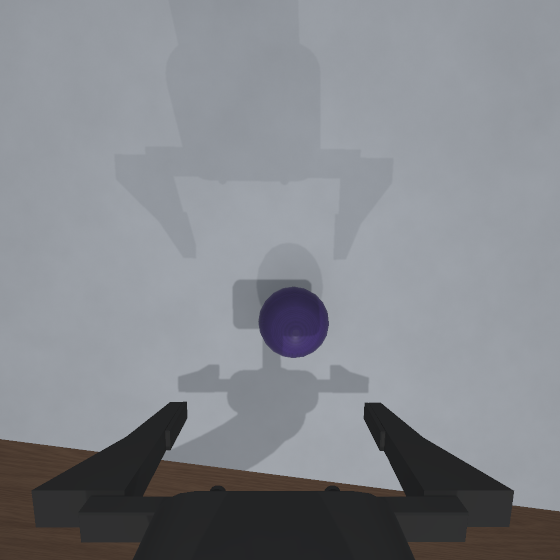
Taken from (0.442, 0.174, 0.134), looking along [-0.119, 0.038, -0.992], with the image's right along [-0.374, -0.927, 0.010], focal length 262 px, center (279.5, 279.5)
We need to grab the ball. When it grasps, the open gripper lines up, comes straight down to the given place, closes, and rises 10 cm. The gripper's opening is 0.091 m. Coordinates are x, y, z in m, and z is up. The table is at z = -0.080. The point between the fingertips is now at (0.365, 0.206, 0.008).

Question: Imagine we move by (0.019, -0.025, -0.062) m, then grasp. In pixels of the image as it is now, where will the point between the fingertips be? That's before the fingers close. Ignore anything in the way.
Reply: (297, 323)

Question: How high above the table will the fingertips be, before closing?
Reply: 0.026 m

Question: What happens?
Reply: It's held firmly, and lifts cleanly.

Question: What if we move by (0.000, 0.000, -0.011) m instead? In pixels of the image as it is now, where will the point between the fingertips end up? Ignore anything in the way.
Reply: (276, 398)

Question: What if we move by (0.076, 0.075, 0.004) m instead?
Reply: (69, 333)

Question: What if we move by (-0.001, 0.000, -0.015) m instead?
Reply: (276, 396)

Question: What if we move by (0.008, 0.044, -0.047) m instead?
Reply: (213, 381)

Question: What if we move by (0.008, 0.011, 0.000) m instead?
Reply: (249, 403)

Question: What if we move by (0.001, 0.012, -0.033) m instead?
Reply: (258, 383)

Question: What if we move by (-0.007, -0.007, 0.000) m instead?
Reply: (293, 415)

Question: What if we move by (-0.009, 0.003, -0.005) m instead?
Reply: (277, 420)
